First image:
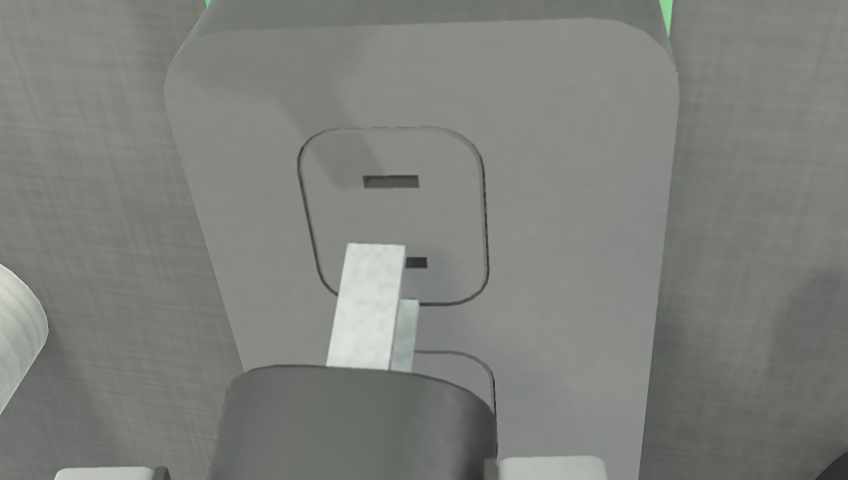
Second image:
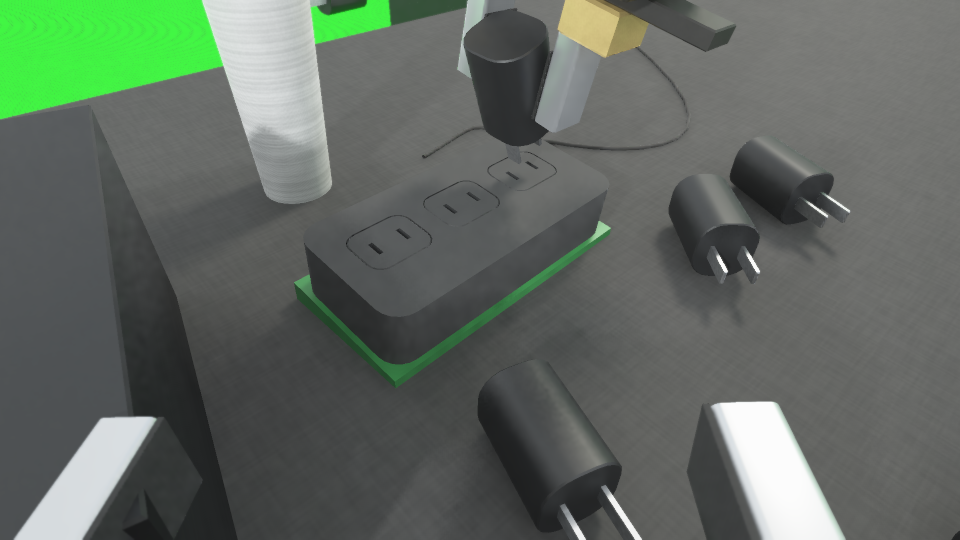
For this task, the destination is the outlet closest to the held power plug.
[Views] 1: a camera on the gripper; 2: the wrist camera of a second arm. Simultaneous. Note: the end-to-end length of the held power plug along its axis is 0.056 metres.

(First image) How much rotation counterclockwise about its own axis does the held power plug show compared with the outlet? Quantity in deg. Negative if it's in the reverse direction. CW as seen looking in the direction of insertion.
-1
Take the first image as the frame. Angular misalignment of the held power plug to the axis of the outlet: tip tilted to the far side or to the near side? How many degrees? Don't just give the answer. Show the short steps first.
If it were straight, the held power plug would be seen about 42° from end-on
It's seen about 62° from end-on
Its back end leans 62 - 42 = 20° to the far side, so its tip points to the near side
So: near side, 20 degrees
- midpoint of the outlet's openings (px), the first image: (396, 223)
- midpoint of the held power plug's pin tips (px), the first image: (385, 273)
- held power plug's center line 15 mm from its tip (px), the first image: (367, 395)
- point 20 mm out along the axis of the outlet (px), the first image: (374, 339)
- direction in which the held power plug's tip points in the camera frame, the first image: [0.11, -0.85, 0.51]
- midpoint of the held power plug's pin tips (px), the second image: (525, 151)
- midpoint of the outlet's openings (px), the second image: (522, 170)
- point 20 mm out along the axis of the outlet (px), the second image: (528, 129)
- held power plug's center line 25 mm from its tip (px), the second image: (517, 105)
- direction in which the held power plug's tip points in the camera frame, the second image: [0.18, 0.55, 0.82]
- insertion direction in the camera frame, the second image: [-0.09, 0.71, 0.69]
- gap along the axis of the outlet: 9.4 mm
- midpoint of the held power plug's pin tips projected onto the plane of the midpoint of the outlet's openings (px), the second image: (522, 170)
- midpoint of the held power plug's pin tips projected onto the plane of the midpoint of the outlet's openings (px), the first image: (395, 223)
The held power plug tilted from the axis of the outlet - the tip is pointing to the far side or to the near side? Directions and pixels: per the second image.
far side
